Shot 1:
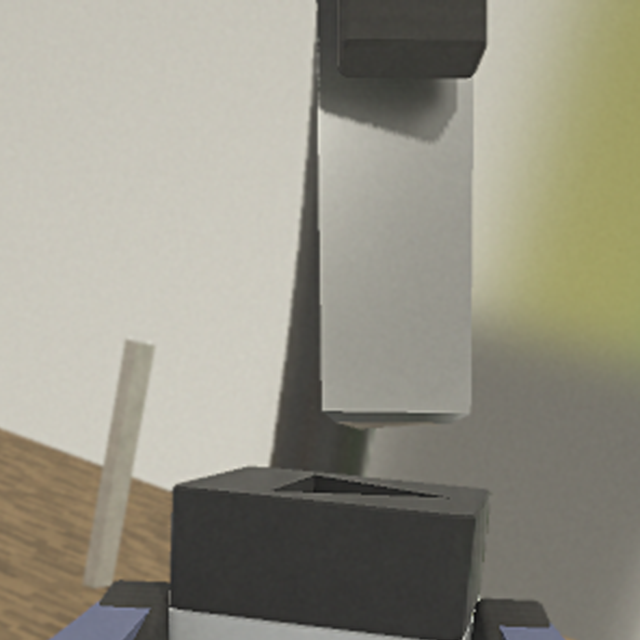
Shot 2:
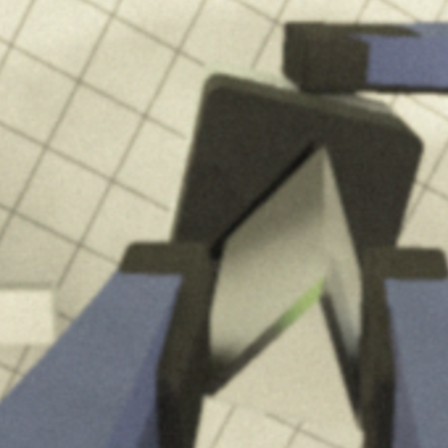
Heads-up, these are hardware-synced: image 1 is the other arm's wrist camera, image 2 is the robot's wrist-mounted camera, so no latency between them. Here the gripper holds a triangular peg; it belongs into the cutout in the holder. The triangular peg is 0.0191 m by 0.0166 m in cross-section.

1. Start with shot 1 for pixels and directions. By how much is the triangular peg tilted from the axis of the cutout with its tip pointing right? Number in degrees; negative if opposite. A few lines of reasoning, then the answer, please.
Tip at [382, 424]
30 mm back along its center line: [380, 170]
If it were straight, that would be at [403, 163]
The difference has a component of 22.1 px left
At about 8.42 px/mm, that's 22.1 / 8.42 = 2.6 mm
Its tail end leans asin(2.6 / 30) = 5° that way, so its tip points right
Final answer: 5

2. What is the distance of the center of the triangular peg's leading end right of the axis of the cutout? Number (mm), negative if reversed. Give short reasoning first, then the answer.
Tip at [382, 424], cutout at [345, 487]
Gap along the axis ≈ 8.2 mm
Pushed straight in, it lands at [376, 490]
Its miss has a component of 31.6 px right
Scale that way ≈ 7.82 px/mm
Offset = 31.6 / 7.82 = 4.0 mm
Final answer: 4.0

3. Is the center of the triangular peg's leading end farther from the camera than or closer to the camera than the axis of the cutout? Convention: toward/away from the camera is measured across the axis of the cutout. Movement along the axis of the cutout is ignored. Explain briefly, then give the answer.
Shot 1: tip at [382, 424], cutout at [345, 487]
Shot 2: tip at [303, 217], cutout at [290, 230]
Let g be the gap along the axis, d the offset away from shot 1's camera, and s the offset to the right in shot 1
s ≈ 4.0 mm
In shot 1 it looks 8.1 mm out along the axis: 0.99 g + 0.11 d = 8.1
In shot 2 it looks 2.3 mm across the axis (right is positive): -0.93 d + 0.38 s = 2.3
Solving: g = 8.3 mm, d = -0.8 mm
Final answer: closer

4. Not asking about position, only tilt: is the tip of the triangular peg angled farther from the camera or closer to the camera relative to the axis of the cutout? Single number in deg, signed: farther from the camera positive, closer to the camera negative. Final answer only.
-6
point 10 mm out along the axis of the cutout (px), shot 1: [351, 407]
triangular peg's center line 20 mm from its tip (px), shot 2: [301, 271]
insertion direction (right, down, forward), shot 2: [-0.11, -0.33, 0.94]
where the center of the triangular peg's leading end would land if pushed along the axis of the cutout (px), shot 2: [298, 203]

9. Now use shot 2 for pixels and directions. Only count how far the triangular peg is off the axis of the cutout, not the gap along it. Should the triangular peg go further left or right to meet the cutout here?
left

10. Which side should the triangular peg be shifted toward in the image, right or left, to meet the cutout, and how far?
Left, 2.4 mm
